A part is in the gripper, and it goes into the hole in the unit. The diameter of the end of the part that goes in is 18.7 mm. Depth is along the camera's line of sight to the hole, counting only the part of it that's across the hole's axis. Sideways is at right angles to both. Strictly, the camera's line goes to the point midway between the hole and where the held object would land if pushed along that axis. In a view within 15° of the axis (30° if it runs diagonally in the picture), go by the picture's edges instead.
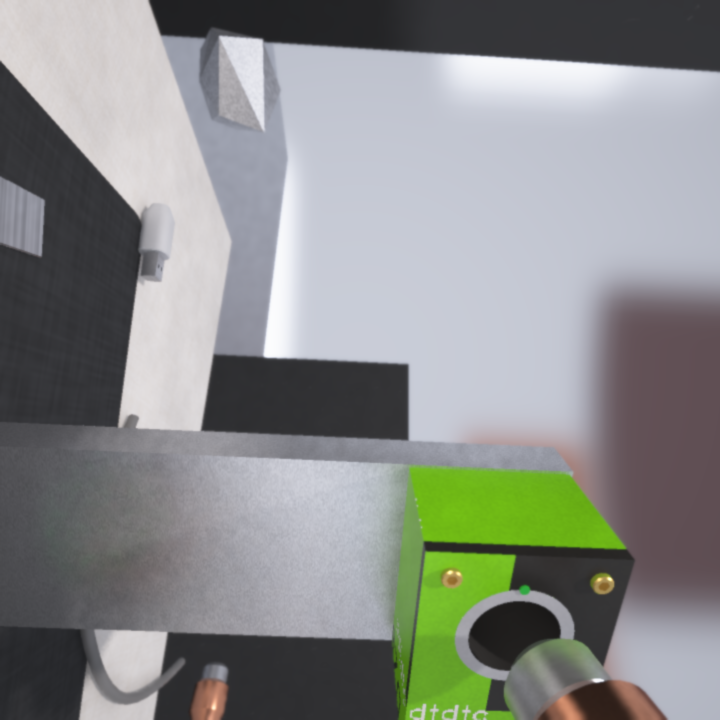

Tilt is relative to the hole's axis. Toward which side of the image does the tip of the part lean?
Left
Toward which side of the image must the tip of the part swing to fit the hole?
Right
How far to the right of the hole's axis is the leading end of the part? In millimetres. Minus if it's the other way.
3.0
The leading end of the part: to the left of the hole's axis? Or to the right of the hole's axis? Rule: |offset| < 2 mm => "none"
right
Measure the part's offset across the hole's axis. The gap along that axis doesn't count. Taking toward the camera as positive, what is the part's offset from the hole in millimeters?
-1.5 mm
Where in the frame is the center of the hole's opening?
(514, 636)
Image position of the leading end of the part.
(541, 666)
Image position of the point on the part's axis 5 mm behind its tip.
(556, 690)
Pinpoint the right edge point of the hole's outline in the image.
(559, 623)
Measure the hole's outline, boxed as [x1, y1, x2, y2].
[468, 600, 560, 670]
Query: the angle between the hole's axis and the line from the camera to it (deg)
50.9 degrees
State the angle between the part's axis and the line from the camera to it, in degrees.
55.6 degrees
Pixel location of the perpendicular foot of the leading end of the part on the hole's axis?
(524, 665)
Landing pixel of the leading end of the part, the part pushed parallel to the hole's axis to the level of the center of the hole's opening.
(530, 638)
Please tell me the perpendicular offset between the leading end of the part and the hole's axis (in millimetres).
3.3 mm
